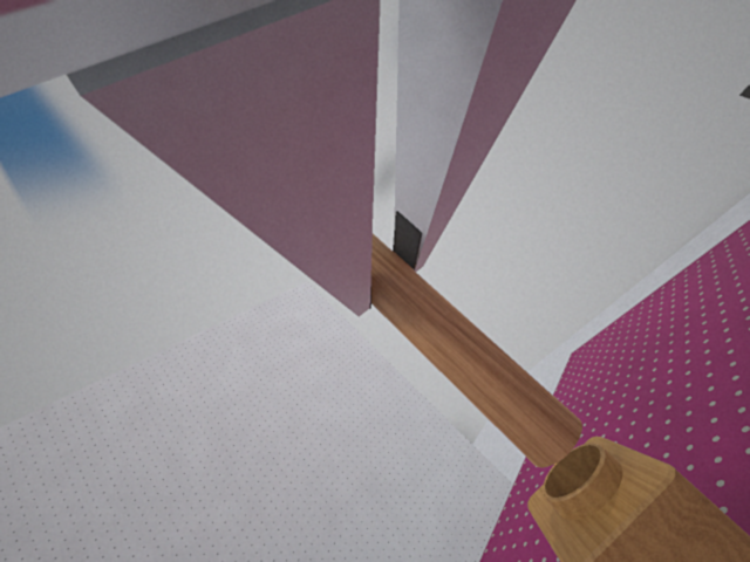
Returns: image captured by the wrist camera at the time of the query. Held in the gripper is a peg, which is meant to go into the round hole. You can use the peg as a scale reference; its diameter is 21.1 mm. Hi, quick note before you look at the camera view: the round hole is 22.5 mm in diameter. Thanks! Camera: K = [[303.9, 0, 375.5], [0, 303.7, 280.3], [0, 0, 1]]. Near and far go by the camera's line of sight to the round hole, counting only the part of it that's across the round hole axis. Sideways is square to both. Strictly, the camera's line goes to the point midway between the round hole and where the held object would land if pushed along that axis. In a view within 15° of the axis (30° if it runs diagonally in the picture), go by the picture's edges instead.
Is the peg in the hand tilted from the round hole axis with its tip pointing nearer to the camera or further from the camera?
Further

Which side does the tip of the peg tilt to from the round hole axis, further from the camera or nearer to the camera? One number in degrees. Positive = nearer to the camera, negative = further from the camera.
-6

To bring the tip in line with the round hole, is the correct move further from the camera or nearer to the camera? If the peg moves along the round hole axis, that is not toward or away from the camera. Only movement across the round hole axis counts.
Further

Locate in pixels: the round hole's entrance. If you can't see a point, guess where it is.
(571, 470)

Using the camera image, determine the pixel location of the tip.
(555, 440)

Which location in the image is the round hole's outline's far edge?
(561, 459)

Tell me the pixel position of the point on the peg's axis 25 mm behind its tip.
(494, 383)

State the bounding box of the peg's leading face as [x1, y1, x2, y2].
[531, 416, 582, 467]

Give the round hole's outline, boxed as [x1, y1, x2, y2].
[545, 445, 600, 497]

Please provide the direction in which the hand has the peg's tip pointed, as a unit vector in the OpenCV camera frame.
[0.70, 0.67, -0.26]

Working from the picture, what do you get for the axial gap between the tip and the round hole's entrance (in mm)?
9.8

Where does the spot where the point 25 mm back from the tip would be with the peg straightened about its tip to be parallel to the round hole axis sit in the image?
(495, 380)

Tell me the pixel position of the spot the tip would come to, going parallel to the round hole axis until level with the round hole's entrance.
(582, 467)
